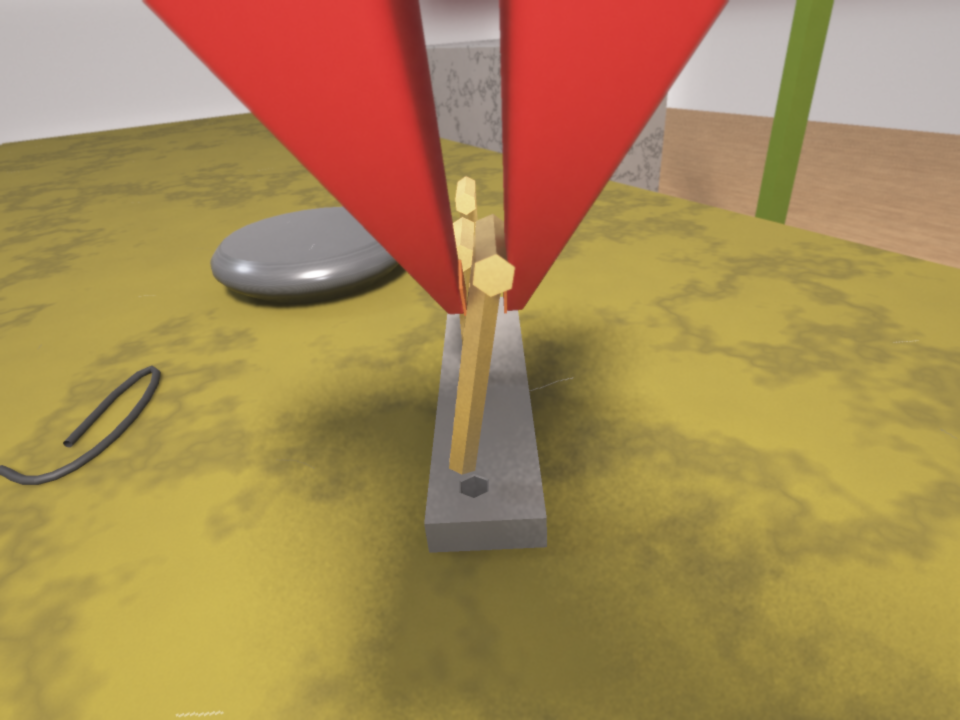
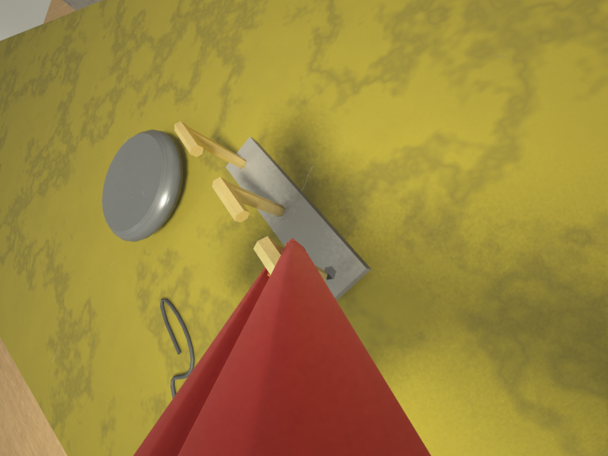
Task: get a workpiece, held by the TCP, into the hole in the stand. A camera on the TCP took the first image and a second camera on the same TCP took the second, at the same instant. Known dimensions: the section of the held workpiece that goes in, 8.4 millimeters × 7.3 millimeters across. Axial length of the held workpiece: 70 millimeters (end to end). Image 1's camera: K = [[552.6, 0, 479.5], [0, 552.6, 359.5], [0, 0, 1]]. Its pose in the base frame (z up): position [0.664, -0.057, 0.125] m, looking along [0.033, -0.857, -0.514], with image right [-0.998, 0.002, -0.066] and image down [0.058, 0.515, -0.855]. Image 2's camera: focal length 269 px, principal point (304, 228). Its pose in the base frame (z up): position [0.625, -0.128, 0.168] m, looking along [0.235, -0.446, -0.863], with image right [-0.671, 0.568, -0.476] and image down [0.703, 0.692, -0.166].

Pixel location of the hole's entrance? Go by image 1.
(474, 485)
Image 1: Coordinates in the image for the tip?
(462, 465)
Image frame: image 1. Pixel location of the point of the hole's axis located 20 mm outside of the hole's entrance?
(468, 431)
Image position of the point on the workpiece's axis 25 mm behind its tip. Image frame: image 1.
(471, 391)
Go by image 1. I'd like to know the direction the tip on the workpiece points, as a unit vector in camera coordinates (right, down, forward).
[-0.11, 0.86, 0.50]
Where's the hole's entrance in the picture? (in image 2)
(329, 272)
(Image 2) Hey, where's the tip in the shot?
(321, 276)
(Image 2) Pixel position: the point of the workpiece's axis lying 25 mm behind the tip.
(306, 269)
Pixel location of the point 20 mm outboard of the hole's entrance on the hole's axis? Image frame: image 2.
(314, 272)
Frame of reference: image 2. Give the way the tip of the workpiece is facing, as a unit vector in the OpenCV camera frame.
[0.36, 0.30, 0.88]
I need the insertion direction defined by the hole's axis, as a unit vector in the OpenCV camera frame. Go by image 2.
[0.48, 0.17, 0.86]
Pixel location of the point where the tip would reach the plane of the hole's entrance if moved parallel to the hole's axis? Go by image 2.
(326, 276)
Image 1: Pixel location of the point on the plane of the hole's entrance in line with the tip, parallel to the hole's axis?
(464, 487)
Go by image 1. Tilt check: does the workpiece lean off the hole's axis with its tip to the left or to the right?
left
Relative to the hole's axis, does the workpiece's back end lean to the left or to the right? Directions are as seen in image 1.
right
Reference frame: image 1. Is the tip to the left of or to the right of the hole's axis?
left
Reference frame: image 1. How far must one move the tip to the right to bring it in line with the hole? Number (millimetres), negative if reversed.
3
